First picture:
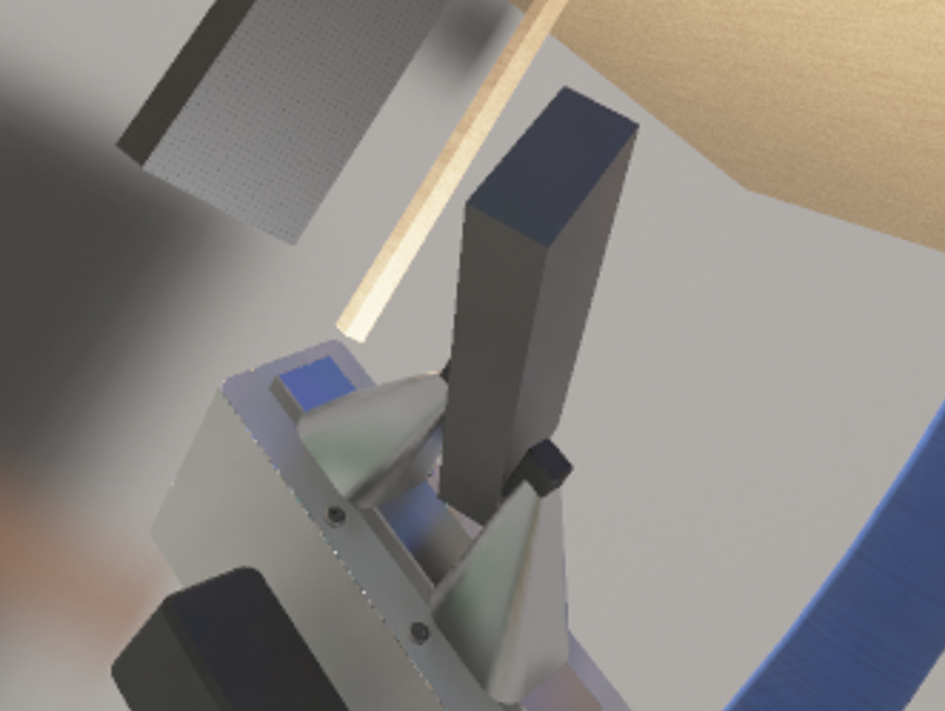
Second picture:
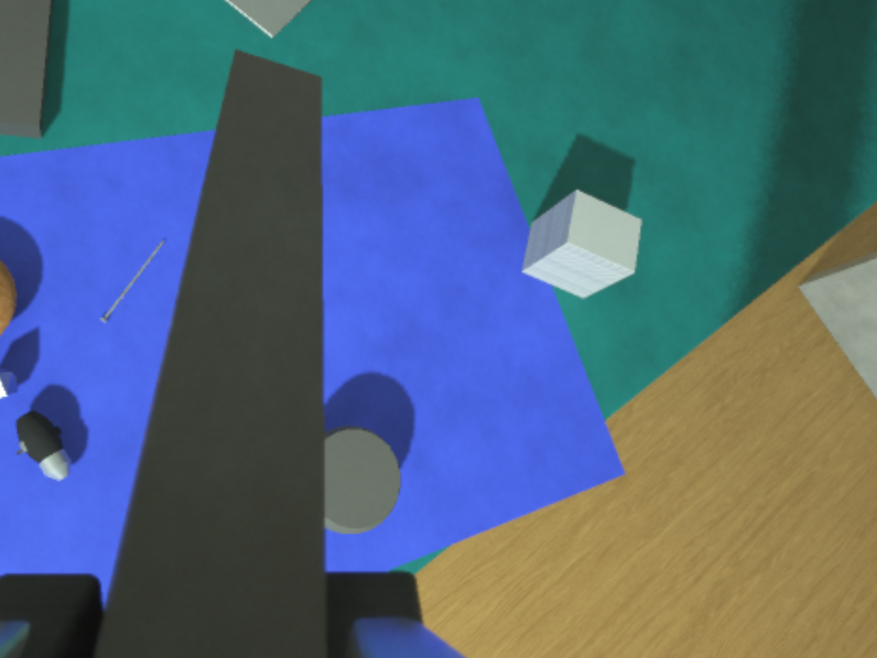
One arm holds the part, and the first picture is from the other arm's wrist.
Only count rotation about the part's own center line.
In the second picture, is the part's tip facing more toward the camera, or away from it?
Away
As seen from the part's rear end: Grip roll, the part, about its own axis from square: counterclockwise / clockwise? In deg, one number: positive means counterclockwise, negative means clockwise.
-18.6
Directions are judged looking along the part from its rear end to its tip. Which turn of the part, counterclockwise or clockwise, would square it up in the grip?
Counterclockwise
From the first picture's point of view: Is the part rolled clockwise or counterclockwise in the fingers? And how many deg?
Counterclockwise, 18.6 deg
